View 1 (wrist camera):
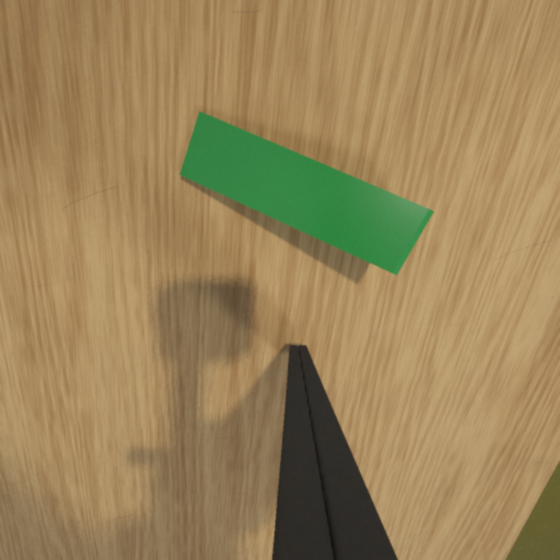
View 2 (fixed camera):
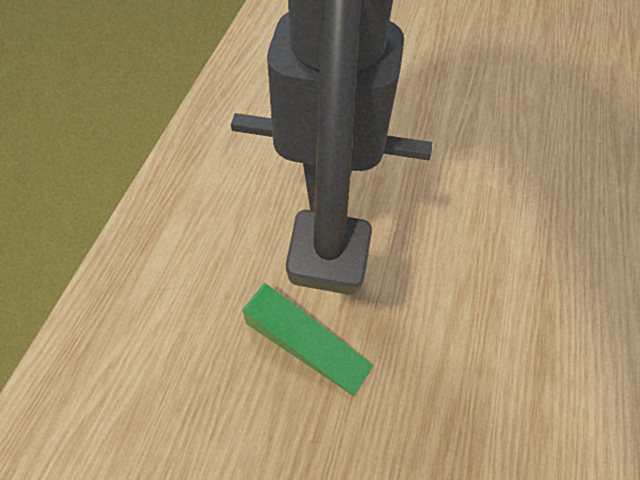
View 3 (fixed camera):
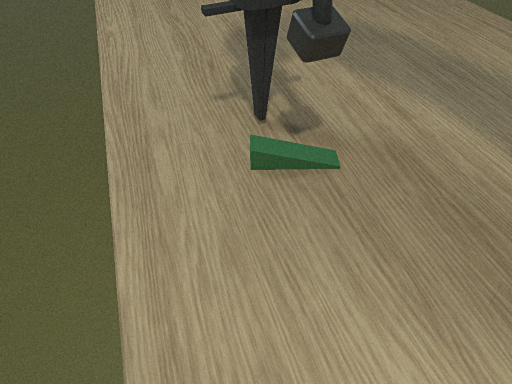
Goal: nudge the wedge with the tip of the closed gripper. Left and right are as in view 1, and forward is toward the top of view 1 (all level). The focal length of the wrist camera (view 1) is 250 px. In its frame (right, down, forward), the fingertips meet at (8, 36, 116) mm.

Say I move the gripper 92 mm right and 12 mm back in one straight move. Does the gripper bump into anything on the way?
No

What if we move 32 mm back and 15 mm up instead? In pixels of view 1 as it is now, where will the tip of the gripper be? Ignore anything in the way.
(299, 438)
